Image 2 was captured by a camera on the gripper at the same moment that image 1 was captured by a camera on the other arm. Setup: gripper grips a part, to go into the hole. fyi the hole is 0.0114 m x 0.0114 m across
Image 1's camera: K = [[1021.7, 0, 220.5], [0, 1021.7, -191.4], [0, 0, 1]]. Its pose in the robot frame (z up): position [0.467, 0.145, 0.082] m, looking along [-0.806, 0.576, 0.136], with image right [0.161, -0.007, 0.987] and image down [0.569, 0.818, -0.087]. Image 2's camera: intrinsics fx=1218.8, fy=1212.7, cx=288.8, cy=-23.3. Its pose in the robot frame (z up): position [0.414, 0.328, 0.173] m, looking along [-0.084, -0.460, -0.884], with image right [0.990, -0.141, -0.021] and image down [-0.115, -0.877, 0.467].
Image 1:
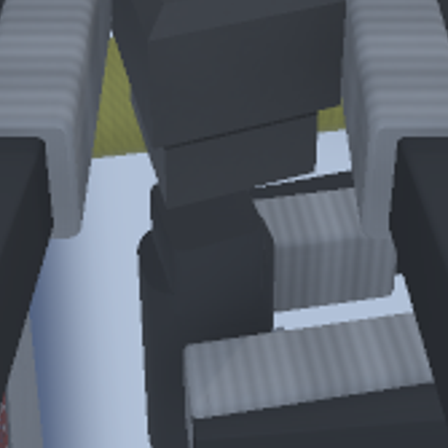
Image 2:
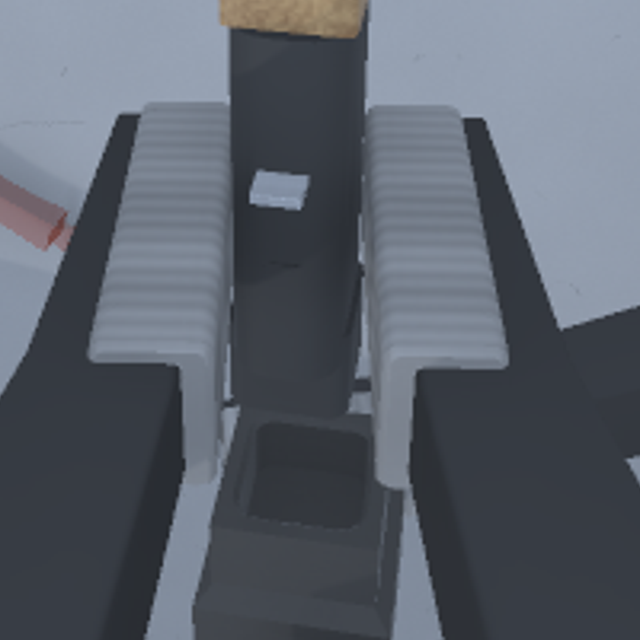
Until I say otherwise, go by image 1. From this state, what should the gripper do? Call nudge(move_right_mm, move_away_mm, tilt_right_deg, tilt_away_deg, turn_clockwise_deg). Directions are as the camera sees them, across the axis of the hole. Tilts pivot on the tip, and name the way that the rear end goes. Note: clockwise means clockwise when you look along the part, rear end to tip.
nudge(1.5, -0.7, 0, 0, -1)
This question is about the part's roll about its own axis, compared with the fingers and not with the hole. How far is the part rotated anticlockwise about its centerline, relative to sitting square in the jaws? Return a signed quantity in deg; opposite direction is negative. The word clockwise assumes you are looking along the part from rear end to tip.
-10
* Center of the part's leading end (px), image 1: (205, 205)
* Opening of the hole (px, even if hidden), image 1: (219, 135)
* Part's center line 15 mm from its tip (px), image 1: (207, 298)
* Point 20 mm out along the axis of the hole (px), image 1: (219, 267)
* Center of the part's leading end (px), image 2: (297, 371)
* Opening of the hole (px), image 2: (306, 469)
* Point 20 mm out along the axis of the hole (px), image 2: (308, 307)
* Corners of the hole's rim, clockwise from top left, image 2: (258, 415), (372, 430), (359, 528), (234, 510)
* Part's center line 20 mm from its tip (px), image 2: (299, 196)
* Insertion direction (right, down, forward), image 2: [0.00, 0.89, 0.45]
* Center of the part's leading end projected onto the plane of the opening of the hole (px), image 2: (296, 457)
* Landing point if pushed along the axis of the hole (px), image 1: (204, 130)
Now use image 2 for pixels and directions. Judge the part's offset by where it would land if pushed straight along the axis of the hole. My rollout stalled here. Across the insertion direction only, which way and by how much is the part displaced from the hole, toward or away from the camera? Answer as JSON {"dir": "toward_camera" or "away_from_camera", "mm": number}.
{"dir": "away_from_camera", "mm": 1.4}
